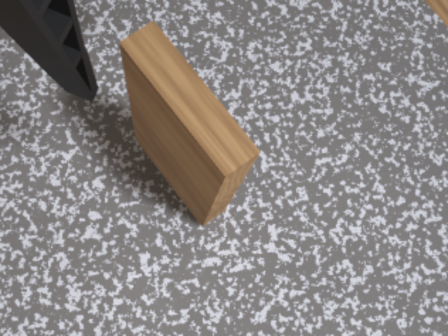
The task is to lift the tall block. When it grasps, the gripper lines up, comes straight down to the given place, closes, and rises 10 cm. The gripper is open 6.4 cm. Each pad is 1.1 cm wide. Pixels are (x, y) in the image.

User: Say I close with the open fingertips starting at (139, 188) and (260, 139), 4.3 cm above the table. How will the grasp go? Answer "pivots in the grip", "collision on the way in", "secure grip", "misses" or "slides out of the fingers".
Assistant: secure grip
